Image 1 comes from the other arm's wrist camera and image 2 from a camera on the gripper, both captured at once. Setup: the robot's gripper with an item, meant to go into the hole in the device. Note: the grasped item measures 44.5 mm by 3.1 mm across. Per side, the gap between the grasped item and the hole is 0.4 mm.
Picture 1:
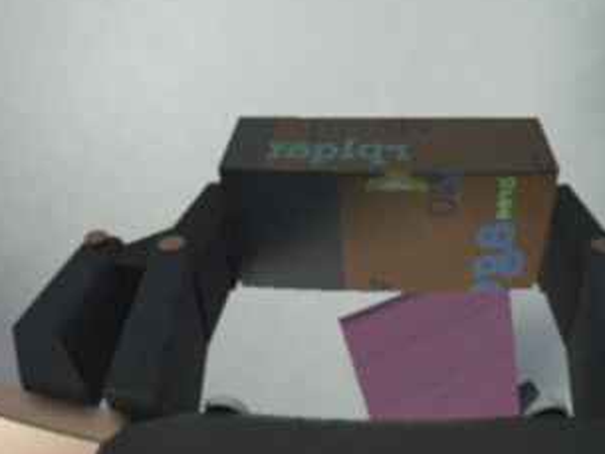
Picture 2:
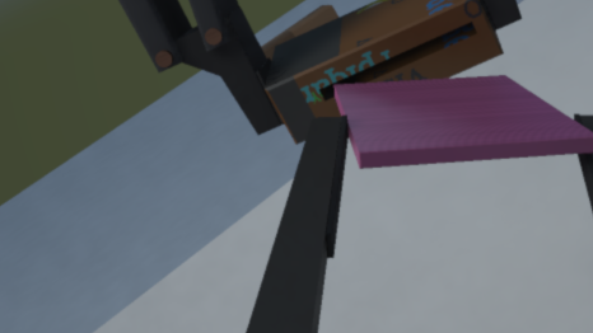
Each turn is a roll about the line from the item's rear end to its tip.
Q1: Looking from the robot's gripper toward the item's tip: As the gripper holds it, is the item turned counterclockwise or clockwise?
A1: counterclockwise
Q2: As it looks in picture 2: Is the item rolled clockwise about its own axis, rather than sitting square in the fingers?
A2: no
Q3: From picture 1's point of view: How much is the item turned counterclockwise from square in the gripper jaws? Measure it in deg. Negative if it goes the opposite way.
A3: -2
